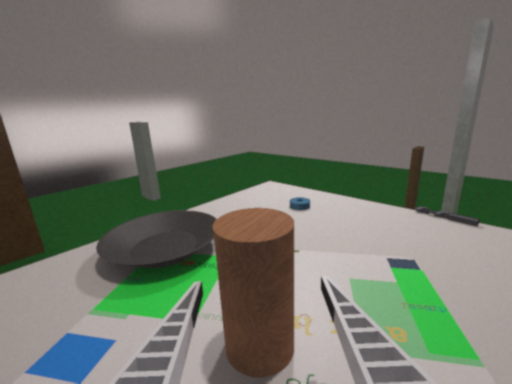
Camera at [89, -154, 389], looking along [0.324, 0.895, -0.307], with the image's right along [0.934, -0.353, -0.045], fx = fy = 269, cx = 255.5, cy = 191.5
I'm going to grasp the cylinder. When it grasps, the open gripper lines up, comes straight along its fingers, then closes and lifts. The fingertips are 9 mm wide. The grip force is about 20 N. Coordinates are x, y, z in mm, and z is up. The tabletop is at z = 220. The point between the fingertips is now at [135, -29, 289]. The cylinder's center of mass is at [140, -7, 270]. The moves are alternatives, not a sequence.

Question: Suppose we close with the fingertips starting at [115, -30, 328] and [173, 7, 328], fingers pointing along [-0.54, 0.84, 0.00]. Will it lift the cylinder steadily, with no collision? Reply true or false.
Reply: false

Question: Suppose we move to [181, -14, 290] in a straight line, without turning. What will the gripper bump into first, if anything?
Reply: The cylinder

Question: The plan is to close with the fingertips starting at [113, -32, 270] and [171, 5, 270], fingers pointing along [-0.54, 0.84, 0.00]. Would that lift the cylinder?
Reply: Yes.
